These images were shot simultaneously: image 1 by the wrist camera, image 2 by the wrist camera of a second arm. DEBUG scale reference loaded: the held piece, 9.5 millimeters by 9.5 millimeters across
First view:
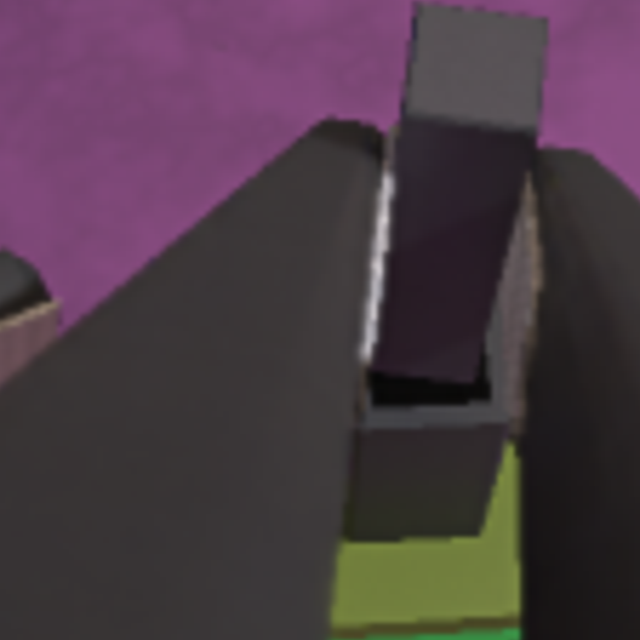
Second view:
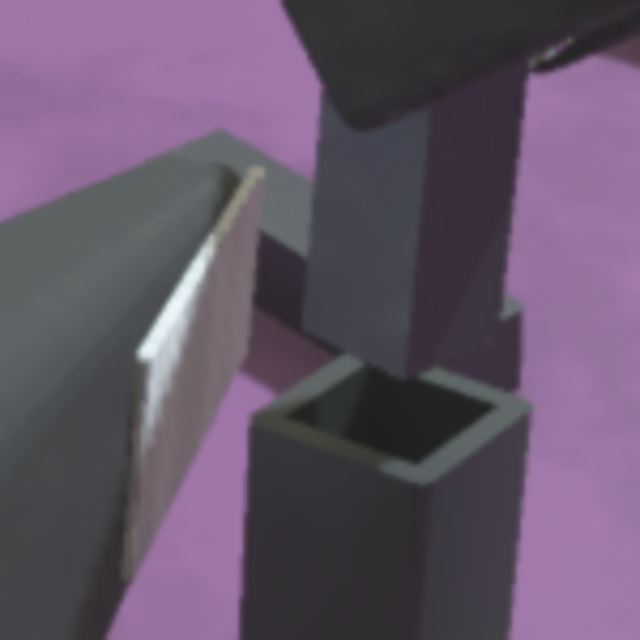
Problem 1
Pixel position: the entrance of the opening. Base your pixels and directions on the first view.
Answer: [427, 351]

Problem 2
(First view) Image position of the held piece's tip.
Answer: [424, 329]

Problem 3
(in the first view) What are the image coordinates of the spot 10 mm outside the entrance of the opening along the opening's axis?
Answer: [434, 304]

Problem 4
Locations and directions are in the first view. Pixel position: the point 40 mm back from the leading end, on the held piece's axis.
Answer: [470, 98]

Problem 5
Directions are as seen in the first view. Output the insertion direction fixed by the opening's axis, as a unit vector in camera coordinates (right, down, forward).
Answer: [-0.09, 0.50, 0.86]

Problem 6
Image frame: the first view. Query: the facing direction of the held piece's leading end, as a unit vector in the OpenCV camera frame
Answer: [-0.11, 0.49, 0.87]

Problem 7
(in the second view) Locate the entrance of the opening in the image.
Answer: [393, 411]

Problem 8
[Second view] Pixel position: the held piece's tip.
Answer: [400, 339]

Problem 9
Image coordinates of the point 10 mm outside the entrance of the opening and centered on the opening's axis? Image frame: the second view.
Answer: [402, 282]

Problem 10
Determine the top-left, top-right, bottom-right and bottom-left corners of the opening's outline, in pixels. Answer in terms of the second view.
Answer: [283, 417], [370, 360], [500, 405], [416, 466]

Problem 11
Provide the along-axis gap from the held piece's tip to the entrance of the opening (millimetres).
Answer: 6.1 mm

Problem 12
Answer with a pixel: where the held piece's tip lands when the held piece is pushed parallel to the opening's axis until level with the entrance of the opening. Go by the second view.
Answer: [394, 417]

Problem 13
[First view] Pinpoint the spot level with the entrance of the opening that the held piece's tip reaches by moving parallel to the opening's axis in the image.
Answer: [420, 357]

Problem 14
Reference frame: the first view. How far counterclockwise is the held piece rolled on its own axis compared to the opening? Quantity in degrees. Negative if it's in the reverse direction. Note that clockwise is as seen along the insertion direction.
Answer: -10.4

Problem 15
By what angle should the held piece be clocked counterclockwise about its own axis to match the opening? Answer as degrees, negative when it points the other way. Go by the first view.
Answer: 10.4

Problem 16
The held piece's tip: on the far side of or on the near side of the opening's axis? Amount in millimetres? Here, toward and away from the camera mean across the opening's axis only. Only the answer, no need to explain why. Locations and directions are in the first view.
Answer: Near side, 0.7 mm

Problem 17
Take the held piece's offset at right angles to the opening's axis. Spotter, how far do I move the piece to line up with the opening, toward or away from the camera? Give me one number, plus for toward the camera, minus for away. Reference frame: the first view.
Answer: -0.7 mm

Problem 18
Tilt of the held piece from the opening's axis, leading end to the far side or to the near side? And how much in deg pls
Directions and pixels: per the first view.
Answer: Far side, 0.5 degrees
